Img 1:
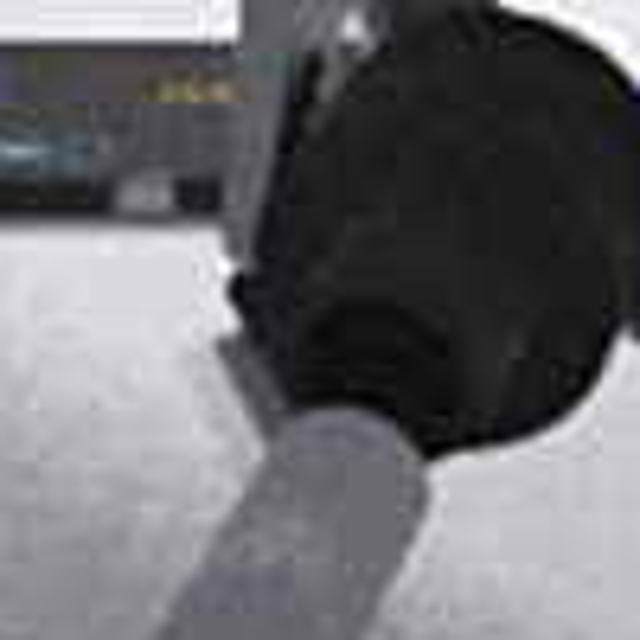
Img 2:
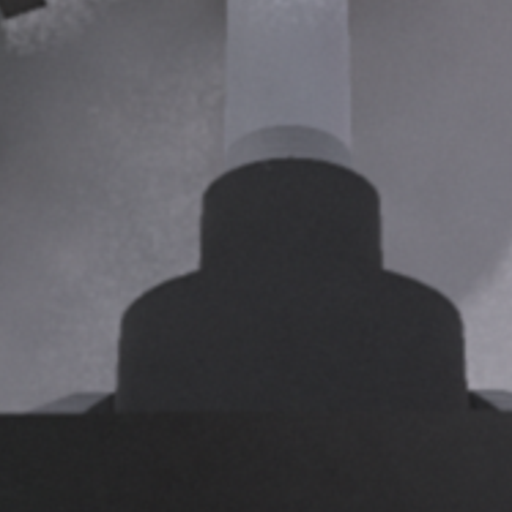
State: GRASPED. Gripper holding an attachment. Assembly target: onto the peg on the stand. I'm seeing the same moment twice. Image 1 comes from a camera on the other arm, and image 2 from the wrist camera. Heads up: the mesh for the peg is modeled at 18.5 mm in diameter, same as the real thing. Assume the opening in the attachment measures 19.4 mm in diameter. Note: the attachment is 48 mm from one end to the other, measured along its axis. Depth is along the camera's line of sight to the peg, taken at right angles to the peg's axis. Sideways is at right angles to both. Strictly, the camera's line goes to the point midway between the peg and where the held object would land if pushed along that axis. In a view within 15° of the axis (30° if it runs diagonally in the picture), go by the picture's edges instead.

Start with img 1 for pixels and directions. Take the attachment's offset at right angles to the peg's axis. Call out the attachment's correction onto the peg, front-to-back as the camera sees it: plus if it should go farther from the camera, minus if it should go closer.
+5.8 mm
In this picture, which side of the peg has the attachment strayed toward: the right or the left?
It has strayed toward the left.
